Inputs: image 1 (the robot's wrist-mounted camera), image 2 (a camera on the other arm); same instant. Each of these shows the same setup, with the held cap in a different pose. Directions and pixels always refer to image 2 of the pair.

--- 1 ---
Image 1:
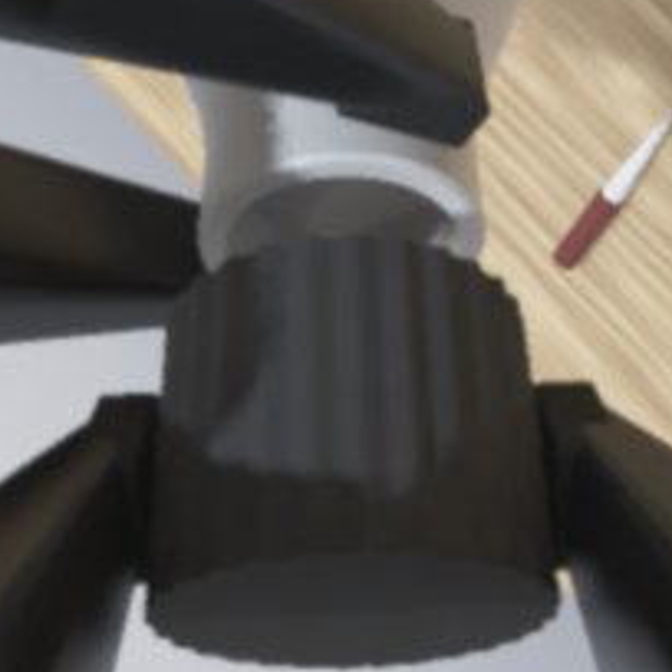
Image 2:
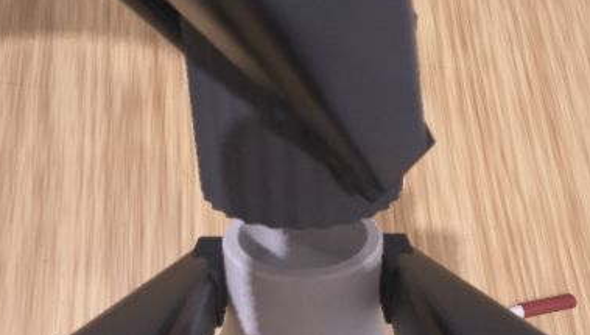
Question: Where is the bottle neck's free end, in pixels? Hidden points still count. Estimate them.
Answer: [302, 231]
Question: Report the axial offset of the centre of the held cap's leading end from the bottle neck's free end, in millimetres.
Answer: 11 mm

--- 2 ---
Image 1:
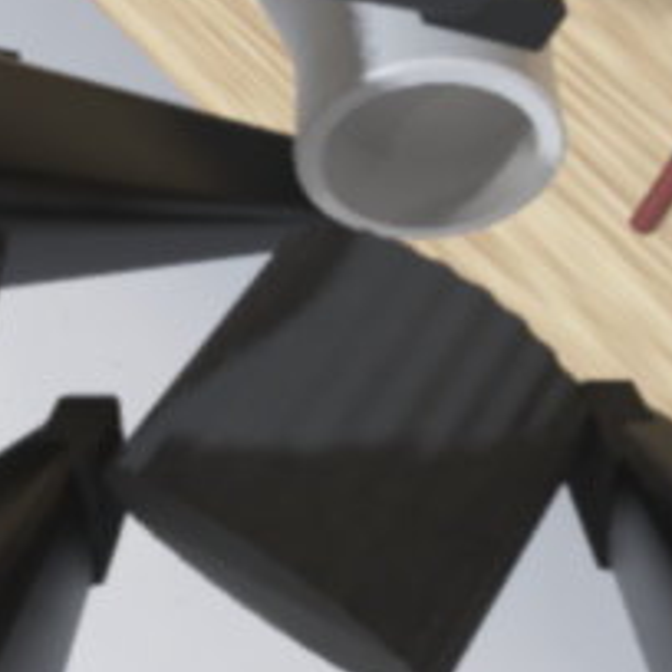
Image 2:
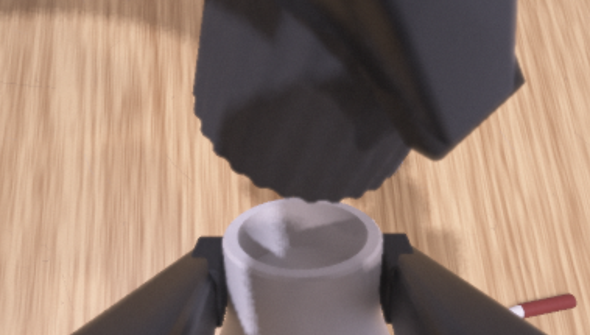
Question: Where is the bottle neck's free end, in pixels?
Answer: [302, 231]
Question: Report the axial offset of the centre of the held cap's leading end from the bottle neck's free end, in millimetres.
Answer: 24 mm

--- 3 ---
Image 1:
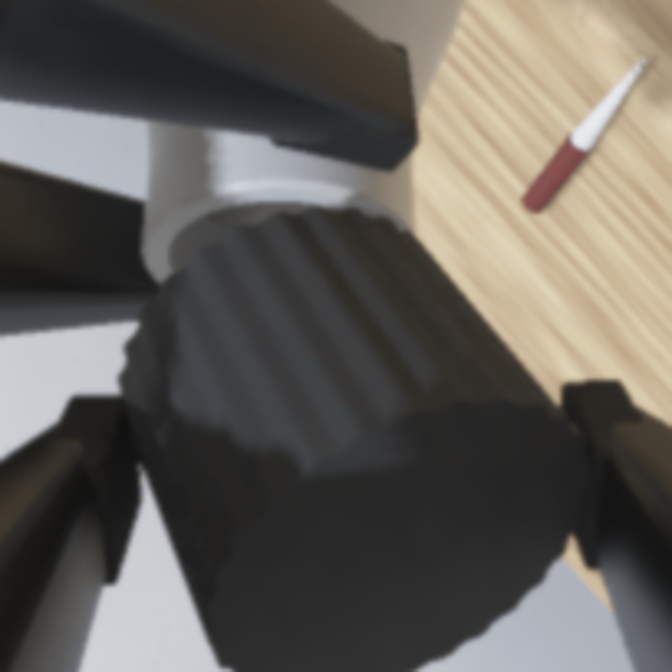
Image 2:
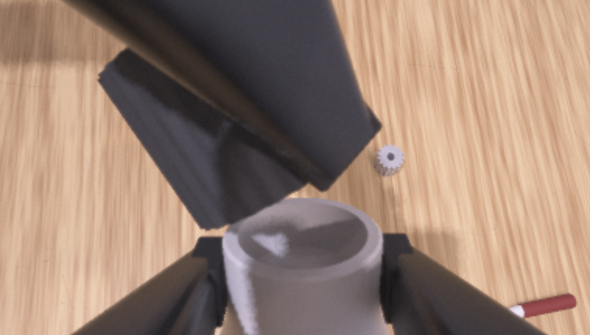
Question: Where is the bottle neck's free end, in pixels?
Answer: [302, 231]
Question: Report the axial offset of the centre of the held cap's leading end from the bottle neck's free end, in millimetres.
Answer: 13 mm

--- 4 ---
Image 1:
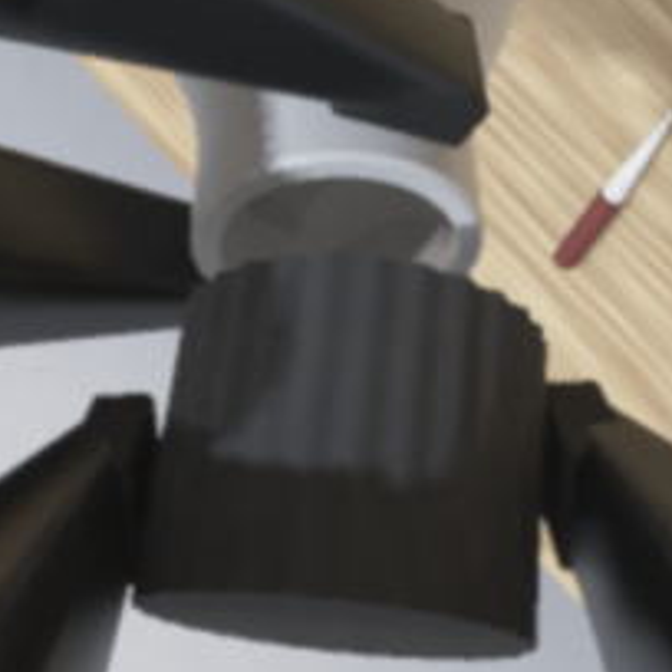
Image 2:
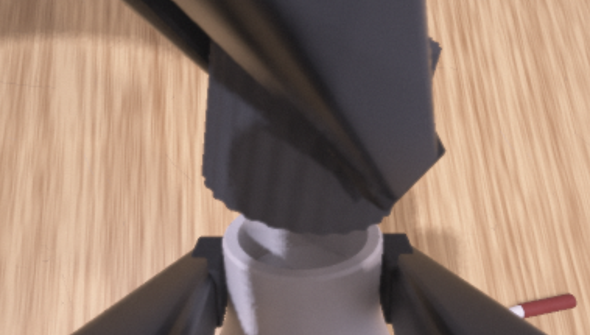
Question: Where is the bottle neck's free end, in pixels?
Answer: [302, 231]
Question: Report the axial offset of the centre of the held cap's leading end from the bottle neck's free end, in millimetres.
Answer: 10 mm

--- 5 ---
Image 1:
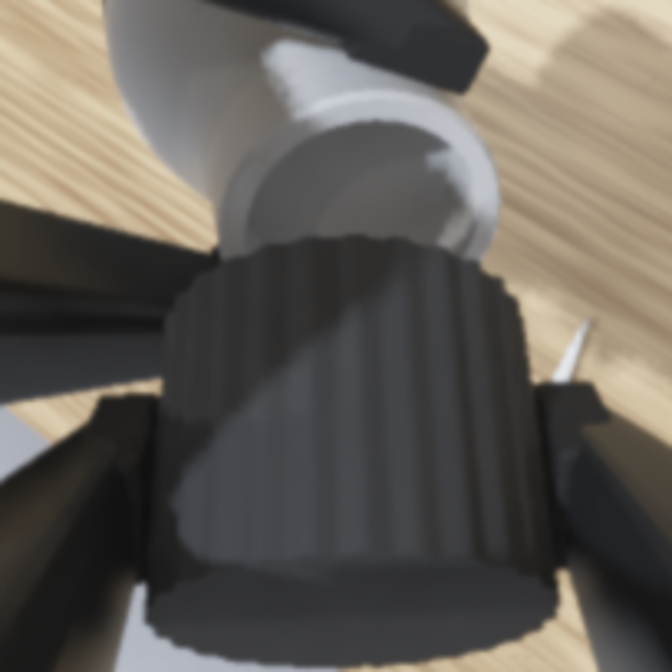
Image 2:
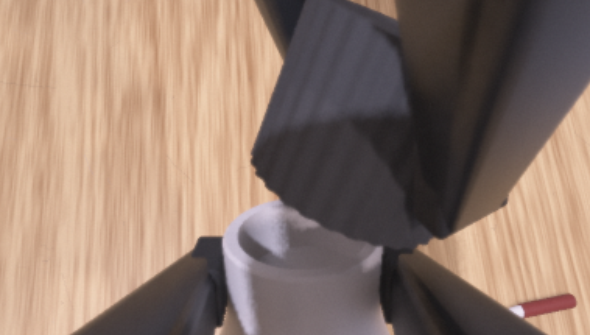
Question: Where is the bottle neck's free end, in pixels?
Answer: [302, 231]
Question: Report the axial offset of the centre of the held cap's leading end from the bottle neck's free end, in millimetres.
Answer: 10 mm

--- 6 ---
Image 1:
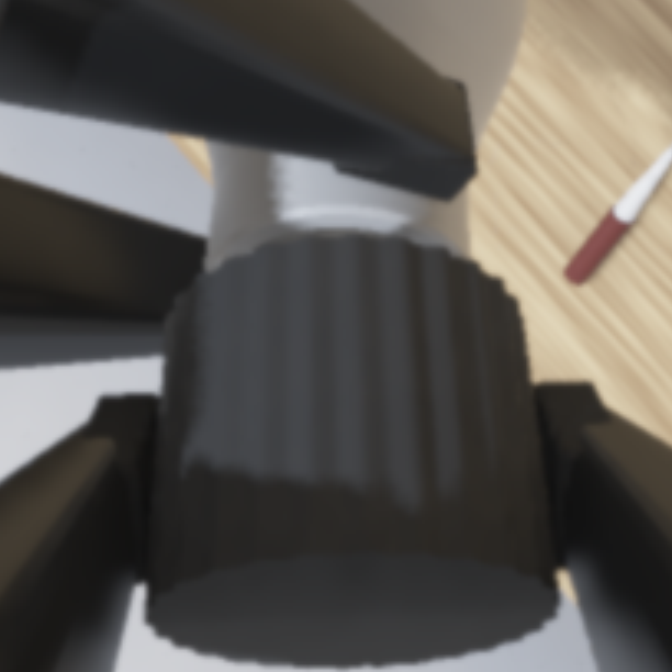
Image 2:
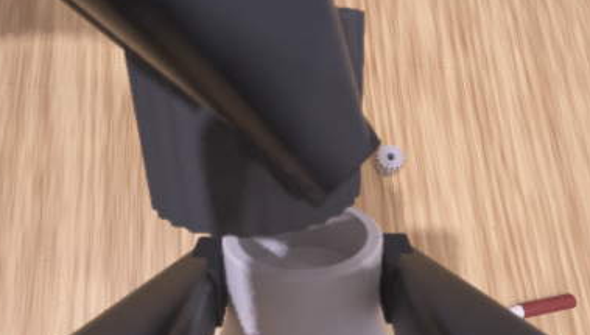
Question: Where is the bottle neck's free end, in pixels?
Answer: [302, 231]
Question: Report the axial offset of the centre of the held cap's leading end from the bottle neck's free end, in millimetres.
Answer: 11 mm
